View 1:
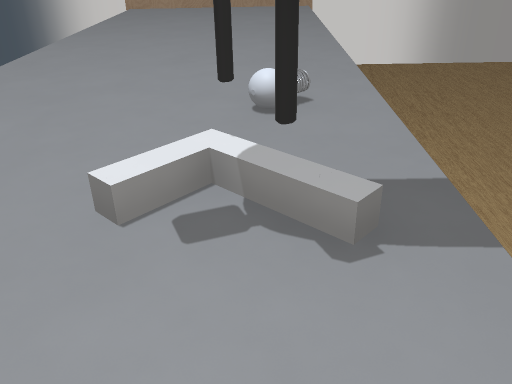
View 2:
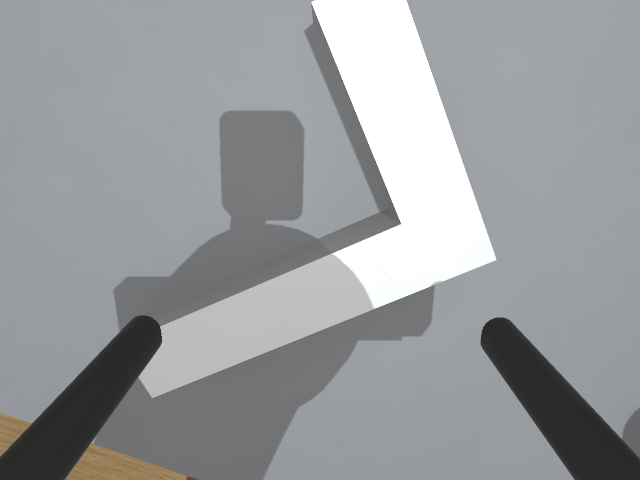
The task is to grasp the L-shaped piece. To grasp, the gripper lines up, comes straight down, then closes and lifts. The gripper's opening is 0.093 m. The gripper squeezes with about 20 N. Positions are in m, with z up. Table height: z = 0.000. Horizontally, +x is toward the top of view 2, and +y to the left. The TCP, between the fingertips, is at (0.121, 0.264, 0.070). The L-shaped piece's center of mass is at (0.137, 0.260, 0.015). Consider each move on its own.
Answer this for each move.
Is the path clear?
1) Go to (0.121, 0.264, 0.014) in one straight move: No.
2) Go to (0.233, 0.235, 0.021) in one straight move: Yes.
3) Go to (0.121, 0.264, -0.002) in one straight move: No.
